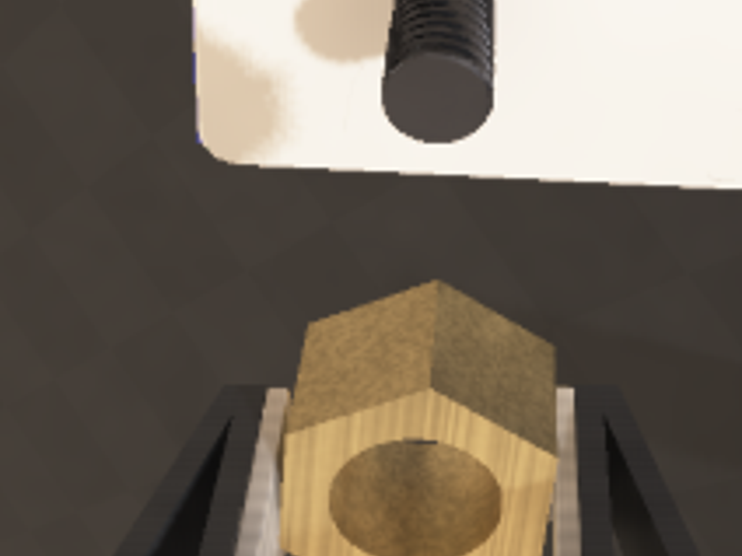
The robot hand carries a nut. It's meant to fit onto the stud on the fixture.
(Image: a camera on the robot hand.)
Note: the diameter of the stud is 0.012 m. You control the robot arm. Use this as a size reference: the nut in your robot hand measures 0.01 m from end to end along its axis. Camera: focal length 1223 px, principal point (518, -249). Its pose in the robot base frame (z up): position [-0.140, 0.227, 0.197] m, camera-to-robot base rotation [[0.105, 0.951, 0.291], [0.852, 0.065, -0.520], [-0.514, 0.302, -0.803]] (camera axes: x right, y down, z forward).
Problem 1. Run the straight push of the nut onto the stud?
Not yet. Tilt the nut's back end 2.7° away from the camera, pivoting on its leading end. Shift the nut 0.9 mm left and 2.0 mm toward the camera. Then push it straight on.
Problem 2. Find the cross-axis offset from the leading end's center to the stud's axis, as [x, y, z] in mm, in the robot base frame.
[-2.1, -0.3, 0.5]
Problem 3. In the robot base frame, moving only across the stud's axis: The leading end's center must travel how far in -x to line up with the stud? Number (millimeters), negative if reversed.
+2.1
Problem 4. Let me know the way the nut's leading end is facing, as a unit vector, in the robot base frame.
[-0.06, -0.51, -0.86]
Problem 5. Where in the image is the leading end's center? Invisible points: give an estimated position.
(425, 385)
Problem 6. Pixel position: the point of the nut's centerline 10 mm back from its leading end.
(415, 501)
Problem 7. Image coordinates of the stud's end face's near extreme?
(440, 56)
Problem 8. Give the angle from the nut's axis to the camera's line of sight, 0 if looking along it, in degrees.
47.9
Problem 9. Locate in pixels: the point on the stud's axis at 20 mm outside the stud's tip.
(424, 250)
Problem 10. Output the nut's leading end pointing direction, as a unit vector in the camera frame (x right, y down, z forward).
[0.00, -0.35, 0.94]
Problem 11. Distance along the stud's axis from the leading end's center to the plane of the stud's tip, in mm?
32.0 mm
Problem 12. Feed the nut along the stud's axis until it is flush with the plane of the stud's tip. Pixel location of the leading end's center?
(444, 117)
